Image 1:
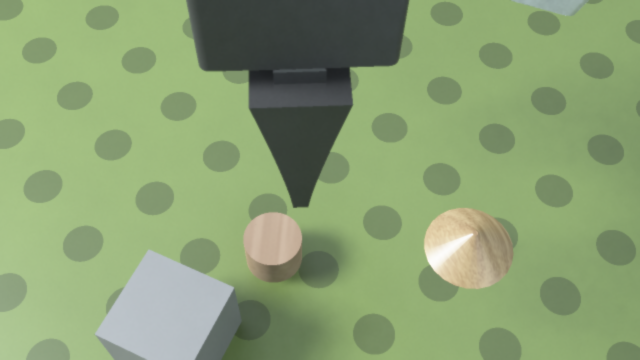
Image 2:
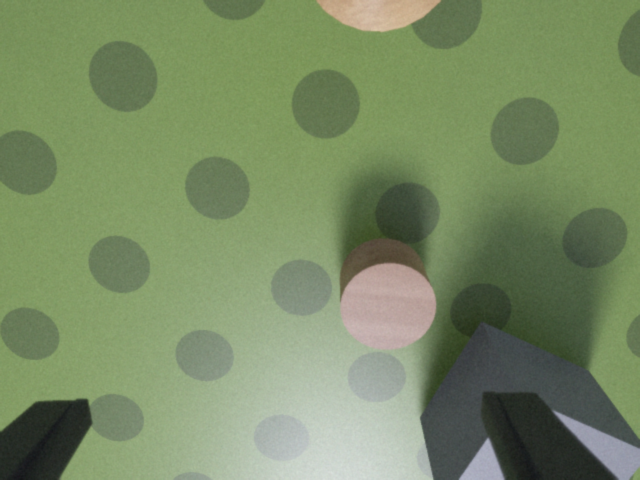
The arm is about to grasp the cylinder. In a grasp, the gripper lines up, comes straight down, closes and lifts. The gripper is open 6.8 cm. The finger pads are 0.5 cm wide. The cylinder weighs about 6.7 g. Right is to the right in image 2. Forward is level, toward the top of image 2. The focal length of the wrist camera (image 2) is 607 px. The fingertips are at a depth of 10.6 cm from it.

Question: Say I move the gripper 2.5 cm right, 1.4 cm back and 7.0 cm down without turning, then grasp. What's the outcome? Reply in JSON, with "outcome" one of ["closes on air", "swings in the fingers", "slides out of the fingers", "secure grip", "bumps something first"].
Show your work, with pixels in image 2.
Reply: Open fingertips: (271, 307) and (506, 302)
Their height above the table: 1.3 cm
Way in: clear.
The fingers overlap it by 0.7 cm from their tips.
Width at the pads: 2.5 cm
Once gripped, the pads press on it head-on.
Weight: about 6.7 g
Center of mass: (385, 292), 0.3 cm horizontally from the middle of where it's gripped
The pads can hold that.
Answer: {"outcome": "secure grip"}
